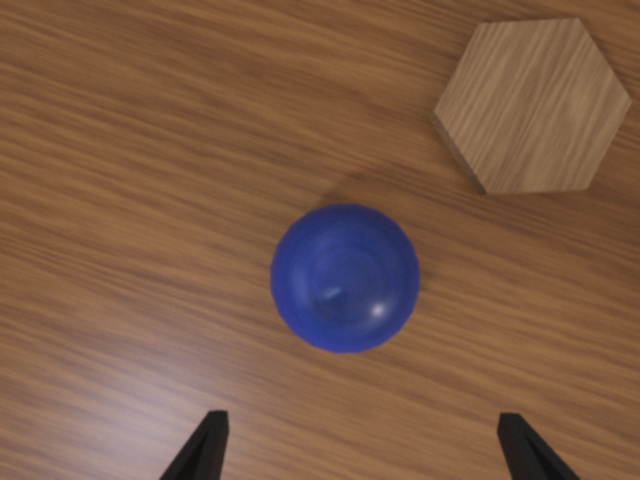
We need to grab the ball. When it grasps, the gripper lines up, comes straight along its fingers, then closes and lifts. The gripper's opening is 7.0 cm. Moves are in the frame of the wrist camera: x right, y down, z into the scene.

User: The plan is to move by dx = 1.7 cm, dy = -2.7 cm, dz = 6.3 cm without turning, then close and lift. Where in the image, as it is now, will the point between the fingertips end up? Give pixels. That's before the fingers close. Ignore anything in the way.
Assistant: (393, 292)

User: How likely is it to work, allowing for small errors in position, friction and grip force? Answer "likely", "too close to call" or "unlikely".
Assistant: unlikely

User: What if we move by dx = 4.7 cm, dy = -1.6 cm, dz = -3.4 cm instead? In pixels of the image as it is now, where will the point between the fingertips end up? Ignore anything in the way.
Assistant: (616, 398)

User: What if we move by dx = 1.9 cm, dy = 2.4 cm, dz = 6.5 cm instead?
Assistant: (399, 426)

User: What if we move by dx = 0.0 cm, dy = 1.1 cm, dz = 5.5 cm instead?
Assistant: (350, 398)

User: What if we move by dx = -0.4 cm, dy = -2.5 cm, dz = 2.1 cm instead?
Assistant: (342, 313)

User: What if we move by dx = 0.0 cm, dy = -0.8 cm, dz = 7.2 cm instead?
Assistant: (348, 337)

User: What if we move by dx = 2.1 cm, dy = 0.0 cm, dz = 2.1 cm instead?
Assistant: (428, 396)

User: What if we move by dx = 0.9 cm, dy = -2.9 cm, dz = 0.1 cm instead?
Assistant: (397, 308)

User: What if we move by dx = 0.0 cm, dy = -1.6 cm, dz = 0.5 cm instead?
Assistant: (361, 357)
